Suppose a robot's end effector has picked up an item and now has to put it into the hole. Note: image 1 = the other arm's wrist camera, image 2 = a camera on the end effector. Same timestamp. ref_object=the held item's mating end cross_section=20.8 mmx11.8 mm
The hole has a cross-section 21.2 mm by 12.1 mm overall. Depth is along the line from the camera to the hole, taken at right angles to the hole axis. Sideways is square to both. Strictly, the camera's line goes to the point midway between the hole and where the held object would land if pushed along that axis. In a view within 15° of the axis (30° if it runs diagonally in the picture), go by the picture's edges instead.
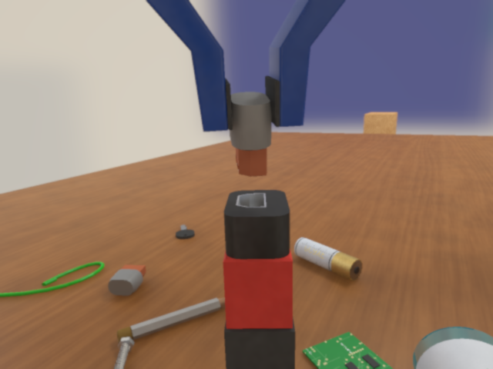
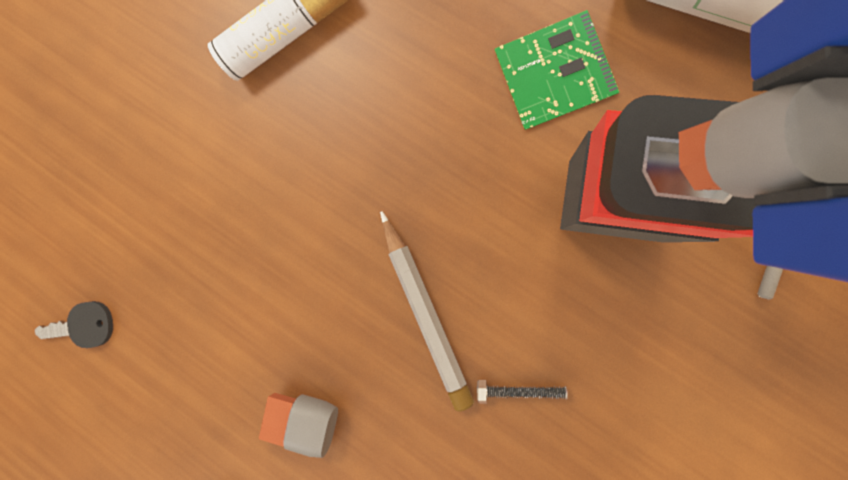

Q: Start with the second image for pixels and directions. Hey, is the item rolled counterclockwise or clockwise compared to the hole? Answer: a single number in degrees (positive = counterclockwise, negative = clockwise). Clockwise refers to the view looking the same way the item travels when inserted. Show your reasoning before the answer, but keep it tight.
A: Across its tip, its midline runs from [727, 132] to [728, 190]
Matched to the hole, that would run from [731, 132] to [724, 189]
So it's rolled about 9° counterclockwise
Answer: 9

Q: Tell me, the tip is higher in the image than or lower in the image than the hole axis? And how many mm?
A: lower, 0.9 mm

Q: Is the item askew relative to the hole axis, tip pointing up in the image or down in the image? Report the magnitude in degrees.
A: up, 6°

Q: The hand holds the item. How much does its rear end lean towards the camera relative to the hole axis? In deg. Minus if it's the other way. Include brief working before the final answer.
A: If it were straight, the item would be seen about 21° from end-on
It's seen about 34° from end-on
Its rear end leans 34 - 21 = 13° farther from the camera, so its tip points closer to the camera
Answer: -13

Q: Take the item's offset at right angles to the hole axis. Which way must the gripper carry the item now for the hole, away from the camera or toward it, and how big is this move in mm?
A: Toward the camera, 1.4 mm.
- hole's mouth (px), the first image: [251, 200]
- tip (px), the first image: [250, 166]
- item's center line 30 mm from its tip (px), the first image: [249, 101]
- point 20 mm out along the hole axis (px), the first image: [250, 158]
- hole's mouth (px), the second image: [693, 170]
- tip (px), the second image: [727, 161]
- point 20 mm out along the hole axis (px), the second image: [725, 157]
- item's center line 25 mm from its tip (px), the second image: [824, 138]
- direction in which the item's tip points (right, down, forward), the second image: [-0.07, 0.00, 1.00]
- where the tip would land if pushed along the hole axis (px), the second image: [701, 171]
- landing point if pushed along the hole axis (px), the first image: [251, 201]
